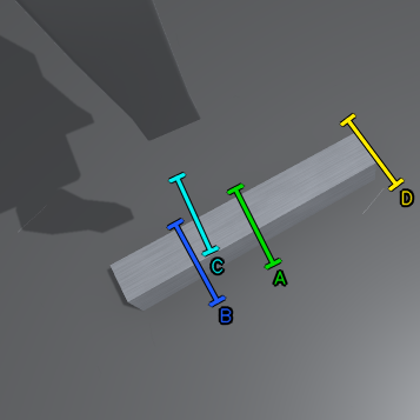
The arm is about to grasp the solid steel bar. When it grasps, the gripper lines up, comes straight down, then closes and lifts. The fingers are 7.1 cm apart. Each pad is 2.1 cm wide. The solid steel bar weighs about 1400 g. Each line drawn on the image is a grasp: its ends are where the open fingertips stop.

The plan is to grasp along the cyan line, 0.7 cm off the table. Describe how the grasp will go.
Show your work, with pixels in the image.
Open fingertips: (177, 177) and (210, 251)
Way in: a finger hits the solid steel bar at (216, 236).
Answer: A finger hits the solid steel bar on the way in.
